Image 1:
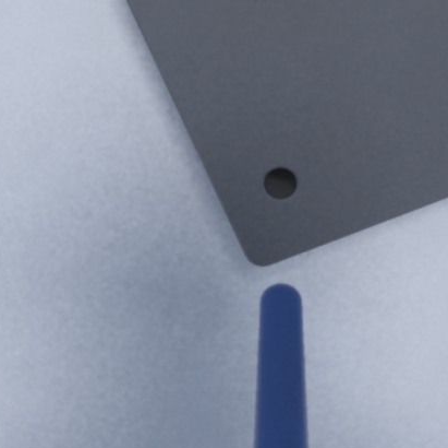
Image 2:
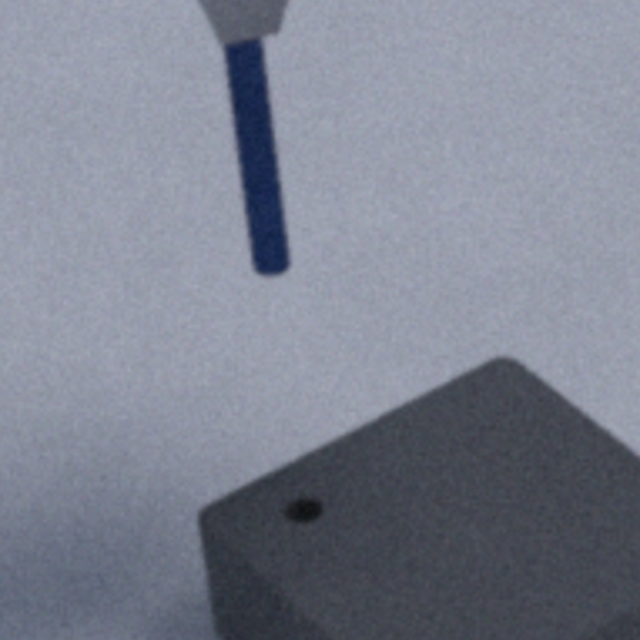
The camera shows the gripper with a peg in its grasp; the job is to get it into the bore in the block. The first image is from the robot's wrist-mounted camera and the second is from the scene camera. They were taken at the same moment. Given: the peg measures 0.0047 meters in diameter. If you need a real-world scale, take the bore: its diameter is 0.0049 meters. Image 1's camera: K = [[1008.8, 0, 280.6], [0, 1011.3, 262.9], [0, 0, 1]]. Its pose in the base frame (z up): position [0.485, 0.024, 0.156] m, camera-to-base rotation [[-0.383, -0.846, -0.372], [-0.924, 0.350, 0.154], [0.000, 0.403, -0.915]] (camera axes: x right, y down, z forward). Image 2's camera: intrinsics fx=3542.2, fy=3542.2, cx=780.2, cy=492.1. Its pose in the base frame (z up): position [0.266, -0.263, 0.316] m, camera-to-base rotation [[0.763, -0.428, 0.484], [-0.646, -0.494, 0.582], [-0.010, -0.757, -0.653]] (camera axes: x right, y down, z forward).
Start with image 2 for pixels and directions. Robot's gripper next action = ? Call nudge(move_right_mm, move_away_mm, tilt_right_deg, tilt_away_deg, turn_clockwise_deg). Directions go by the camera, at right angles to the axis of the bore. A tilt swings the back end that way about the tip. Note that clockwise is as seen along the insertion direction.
nudge(-0.1, 0.1, 0, 0, 0)
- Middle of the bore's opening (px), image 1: x=280, y=184
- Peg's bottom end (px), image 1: x=281, y=302
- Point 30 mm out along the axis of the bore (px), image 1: x=280, y=267
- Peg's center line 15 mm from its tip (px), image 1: x=281, y=369
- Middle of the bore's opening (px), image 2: x=303, y=509
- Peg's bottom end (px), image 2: x=271, y=265
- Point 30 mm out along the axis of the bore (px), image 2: x=279, y=326
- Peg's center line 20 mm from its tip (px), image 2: x=254, y=130
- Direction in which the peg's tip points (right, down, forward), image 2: [0.01, 0.76, 0.65]
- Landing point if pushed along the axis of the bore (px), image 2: x=303, y=509
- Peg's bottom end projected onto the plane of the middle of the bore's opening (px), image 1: x=281, y=184
